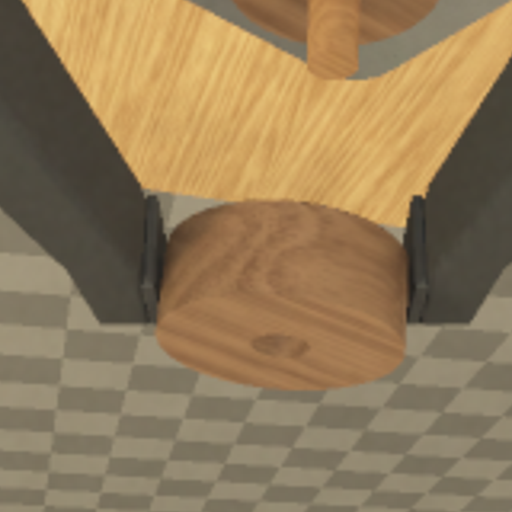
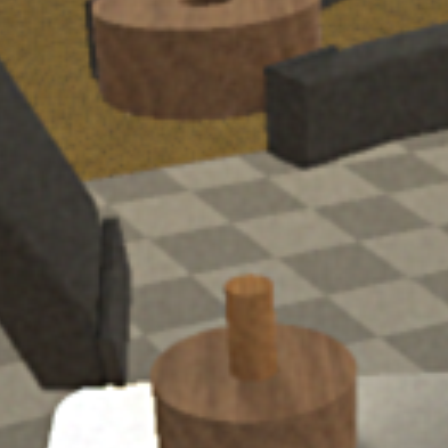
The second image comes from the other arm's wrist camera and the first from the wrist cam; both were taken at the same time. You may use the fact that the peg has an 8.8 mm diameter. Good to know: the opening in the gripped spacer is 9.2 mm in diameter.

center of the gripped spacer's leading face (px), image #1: (287, 258)
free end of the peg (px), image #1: (332, 65)
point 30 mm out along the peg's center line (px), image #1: (328, 222)
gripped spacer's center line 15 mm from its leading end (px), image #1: (280, 345)
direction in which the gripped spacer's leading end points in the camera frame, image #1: [0.08, -0.91, 0.41]
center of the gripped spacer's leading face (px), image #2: (211, 86)
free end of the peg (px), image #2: (248, 284)
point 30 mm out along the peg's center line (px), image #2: (240, 127)
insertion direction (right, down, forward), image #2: [0.03, 0.88, 0.47]
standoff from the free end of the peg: 36 mm
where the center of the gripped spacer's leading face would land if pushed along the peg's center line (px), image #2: (223, 275)
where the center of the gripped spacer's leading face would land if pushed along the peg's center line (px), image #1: (295, 66)
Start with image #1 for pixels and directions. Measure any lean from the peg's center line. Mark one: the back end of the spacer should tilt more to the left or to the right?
right
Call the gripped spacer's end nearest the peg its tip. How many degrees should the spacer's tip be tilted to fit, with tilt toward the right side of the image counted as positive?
-2°
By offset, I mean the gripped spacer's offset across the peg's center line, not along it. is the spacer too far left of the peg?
yes
